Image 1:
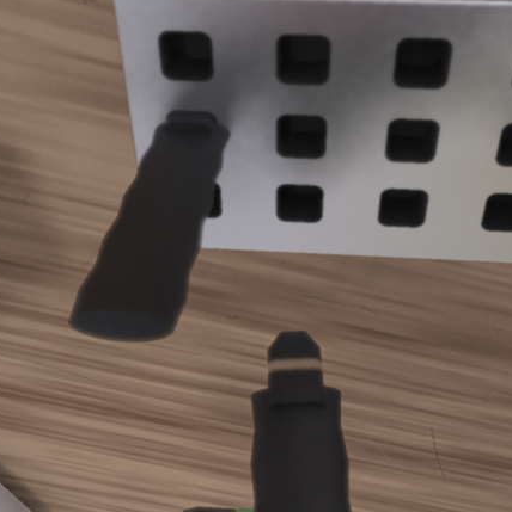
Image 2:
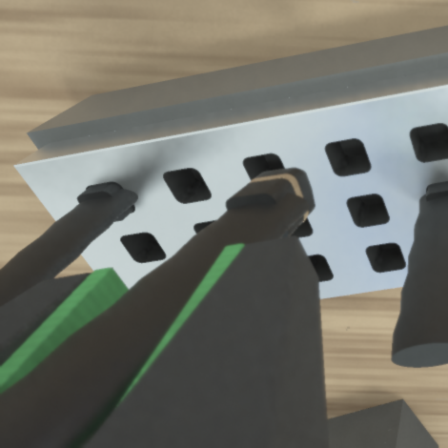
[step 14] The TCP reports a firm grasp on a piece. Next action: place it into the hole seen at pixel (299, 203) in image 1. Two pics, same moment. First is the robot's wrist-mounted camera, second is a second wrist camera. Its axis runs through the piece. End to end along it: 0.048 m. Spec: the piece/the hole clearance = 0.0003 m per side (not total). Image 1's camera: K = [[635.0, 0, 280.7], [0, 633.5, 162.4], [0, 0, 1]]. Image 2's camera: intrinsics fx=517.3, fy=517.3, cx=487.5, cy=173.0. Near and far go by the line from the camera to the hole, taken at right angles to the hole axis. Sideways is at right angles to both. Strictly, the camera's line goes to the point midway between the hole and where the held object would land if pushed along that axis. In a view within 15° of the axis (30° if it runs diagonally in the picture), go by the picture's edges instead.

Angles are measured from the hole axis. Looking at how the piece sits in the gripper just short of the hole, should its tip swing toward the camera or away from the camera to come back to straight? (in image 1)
Its tip should swing 8° away from the camera.
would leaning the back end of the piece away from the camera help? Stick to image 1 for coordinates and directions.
no
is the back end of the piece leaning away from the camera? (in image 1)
yes
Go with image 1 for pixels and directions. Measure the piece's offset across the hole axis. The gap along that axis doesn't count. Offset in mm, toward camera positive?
-7.9 mm
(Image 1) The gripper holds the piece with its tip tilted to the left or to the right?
The tip is tilted to the left.
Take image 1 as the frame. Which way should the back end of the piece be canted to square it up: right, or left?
It should be canted left.
